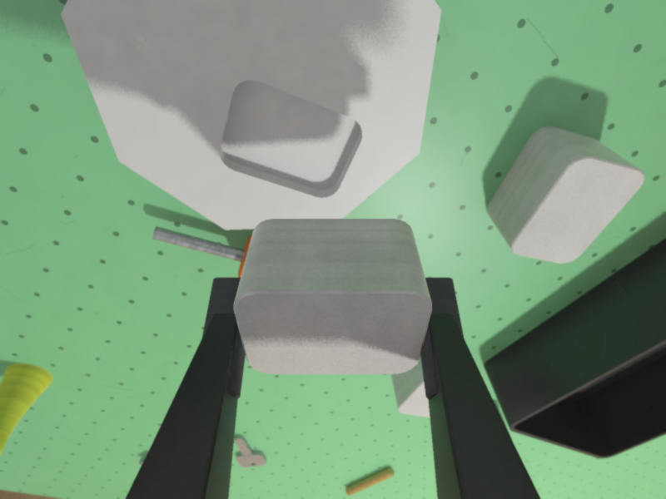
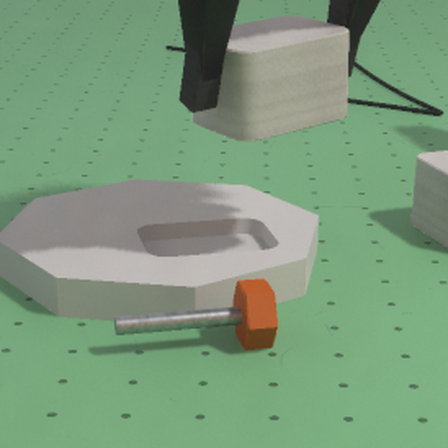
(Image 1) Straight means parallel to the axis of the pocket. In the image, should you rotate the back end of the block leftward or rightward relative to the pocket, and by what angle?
Rightward, 3°

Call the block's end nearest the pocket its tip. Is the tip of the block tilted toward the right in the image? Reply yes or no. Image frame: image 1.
yes

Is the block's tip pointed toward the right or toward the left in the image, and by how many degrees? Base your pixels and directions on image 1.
Toward the right, 3°

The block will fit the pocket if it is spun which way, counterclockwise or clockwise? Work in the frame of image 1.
clockwise

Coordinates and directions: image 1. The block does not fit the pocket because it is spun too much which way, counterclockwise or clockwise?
counterclockwise

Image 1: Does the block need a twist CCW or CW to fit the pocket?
It needs a 22° twist CW.

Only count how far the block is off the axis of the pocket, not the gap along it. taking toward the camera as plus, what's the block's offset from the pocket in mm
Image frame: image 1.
-16.6 mm

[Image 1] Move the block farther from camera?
No

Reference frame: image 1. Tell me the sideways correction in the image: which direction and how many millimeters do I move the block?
Left, 12.3 mm
